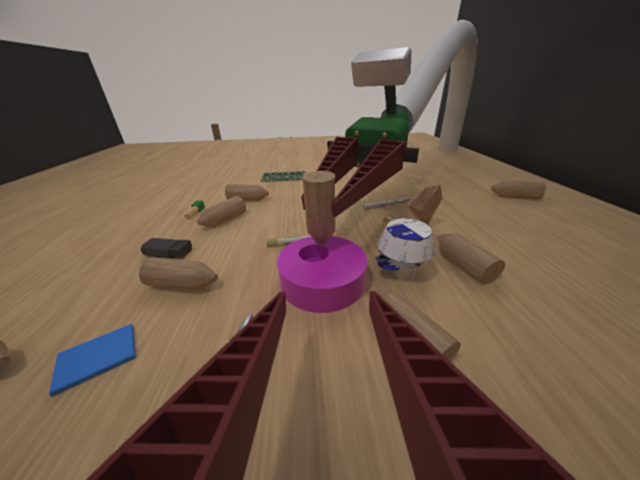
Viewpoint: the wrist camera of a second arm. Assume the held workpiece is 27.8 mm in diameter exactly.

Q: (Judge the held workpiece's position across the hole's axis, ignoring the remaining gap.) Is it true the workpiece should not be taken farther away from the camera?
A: Yes
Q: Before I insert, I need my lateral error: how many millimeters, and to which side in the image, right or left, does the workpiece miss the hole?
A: 8.2 mm, right
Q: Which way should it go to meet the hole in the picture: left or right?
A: Left
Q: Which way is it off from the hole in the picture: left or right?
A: Right
